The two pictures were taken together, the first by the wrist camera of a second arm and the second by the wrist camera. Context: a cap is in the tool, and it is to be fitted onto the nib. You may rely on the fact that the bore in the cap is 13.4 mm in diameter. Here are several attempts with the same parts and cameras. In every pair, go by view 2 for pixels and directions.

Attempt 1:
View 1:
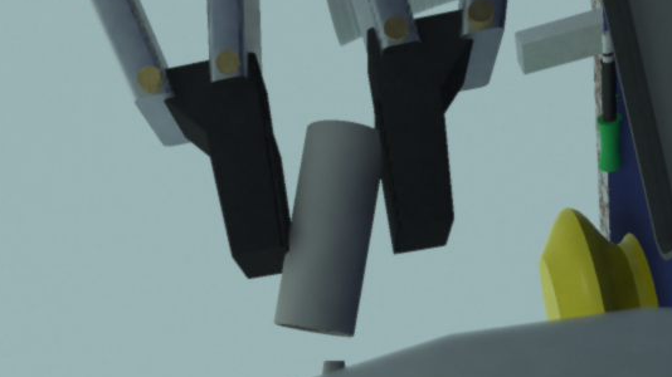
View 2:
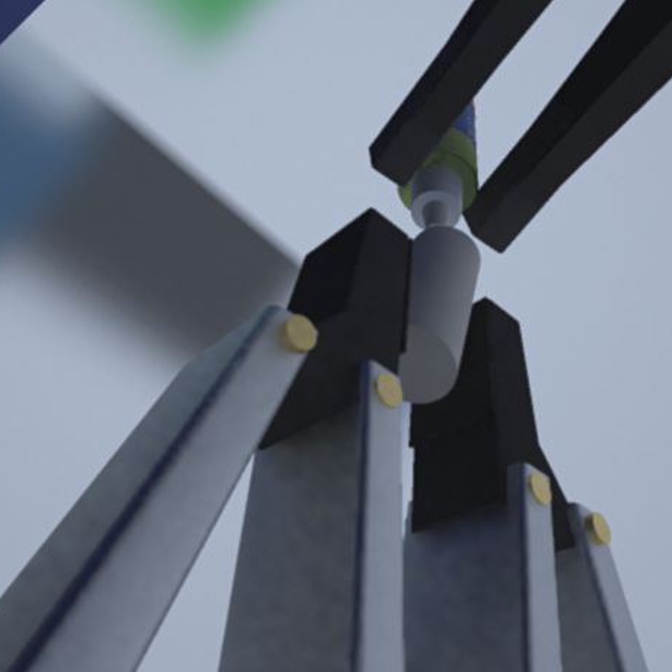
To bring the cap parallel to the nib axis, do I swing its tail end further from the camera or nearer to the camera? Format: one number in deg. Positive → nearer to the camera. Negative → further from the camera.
-7
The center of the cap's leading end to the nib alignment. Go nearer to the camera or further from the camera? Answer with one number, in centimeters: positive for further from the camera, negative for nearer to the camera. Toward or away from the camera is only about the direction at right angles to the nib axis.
-0.29
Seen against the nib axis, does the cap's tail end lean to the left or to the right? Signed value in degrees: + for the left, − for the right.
+8
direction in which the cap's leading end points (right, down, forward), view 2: [0.30, -0.37, 0.88]
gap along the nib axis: 0.58 cm

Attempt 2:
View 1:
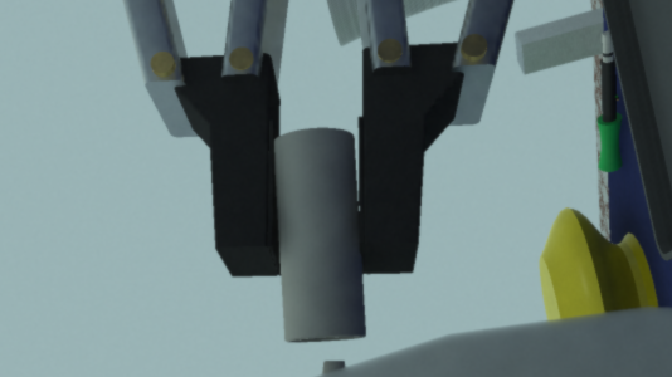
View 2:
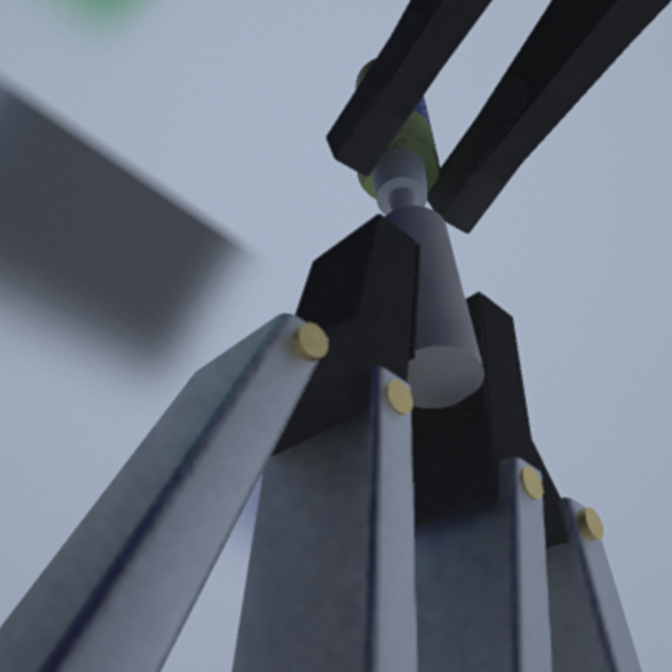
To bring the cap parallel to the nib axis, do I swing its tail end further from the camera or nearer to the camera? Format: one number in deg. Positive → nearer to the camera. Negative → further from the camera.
+1
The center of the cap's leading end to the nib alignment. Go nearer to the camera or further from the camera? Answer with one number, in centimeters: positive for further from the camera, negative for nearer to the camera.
-0.12
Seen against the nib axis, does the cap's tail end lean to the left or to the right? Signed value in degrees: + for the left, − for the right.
-2
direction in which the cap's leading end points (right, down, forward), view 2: [-0.02, -0.57, 0.82]
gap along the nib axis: 0.41 cm
